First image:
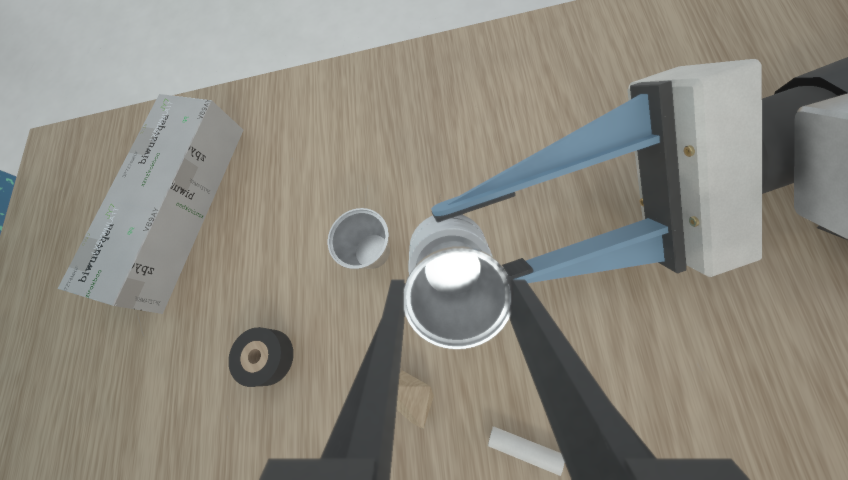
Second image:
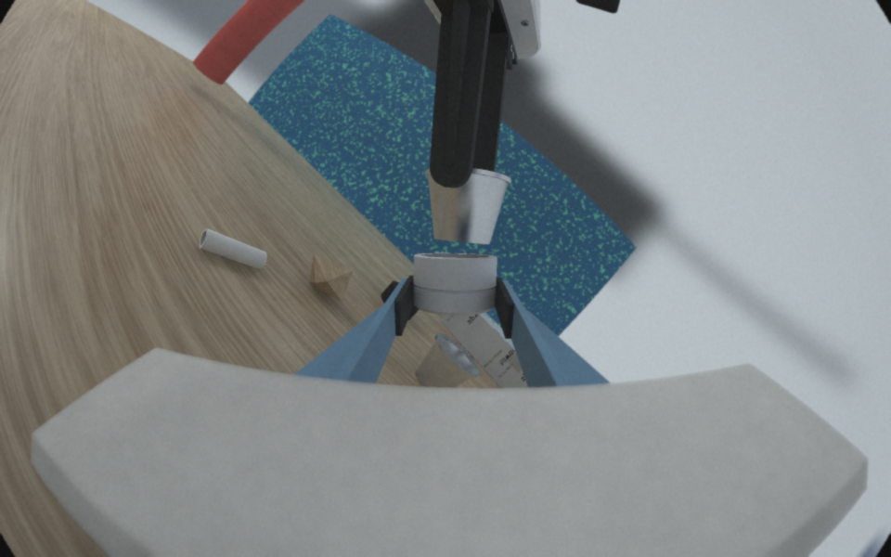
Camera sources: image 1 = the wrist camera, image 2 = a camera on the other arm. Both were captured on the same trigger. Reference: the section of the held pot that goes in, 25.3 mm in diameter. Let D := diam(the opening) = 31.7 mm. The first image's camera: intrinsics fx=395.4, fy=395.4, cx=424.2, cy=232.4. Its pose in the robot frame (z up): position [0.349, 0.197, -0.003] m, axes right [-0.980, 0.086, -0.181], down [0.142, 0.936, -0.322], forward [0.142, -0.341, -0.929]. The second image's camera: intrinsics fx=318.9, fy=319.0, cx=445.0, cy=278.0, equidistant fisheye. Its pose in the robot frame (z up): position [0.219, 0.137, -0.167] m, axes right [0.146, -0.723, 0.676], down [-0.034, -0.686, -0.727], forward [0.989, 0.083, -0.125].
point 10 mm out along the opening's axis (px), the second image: (455, 233)
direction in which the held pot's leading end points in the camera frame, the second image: [-0.09, 0.99, 0.14]
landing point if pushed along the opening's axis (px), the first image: (451, 262)

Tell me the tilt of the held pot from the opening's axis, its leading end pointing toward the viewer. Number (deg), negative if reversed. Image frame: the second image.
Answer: -1
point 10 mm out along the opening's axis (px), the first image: (452, 278)
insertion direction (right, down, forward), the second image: [-0.02, 0.99, 0.13]
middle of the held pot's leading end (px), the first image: (452, 269)

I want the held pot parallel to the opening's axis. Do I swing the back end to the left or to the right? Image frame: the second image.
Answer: left
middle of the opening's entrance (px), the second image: (455, 255)
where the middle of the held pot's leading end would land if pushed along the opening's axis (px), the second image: (461, 255)
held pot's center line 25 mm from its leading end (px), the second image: (467, 187)
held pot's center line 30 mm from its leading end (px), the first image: (458, 300)
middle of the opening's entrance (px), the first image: (451, 268)
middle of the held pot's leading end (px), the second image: (461, 241)

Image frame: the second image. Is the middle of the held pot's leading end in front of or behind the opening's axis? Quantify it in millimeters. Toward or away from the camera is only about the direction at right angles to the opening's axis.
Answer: in front, 1 mm

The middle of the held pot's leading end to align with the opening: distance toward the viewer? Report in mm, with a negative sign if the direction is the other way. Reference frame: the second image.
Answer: -1

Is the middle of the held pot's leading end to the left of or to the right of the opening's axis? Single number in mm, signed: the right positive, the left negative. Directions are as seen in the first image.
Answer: +1
